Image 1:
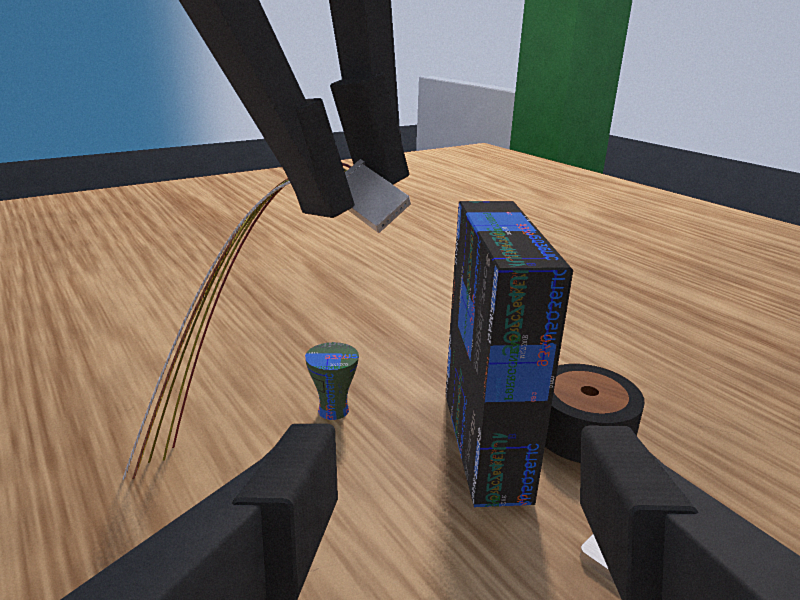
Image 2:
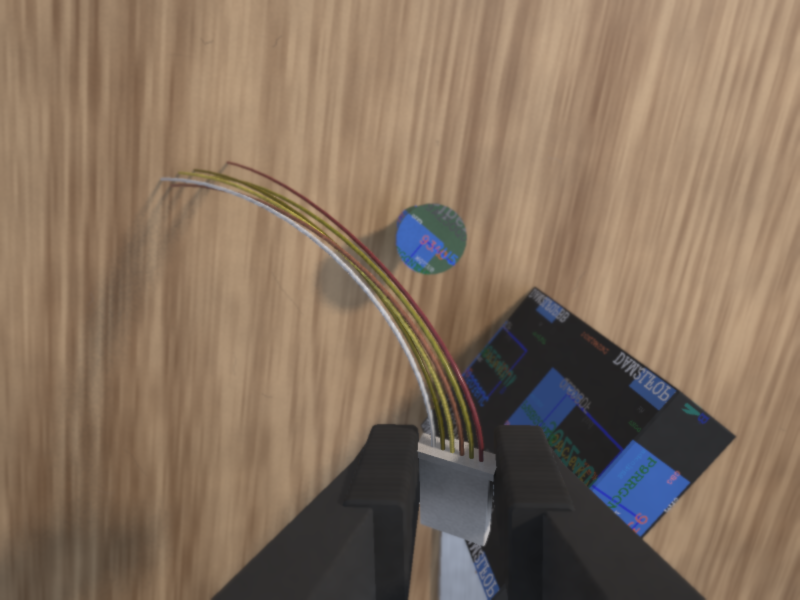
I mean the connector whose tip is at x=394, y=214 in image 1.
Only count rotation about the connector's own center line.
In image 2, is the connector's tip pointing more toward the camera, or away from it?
away

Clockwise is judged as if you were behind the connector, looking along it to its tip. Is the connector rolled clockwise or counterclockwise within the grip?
clockwise
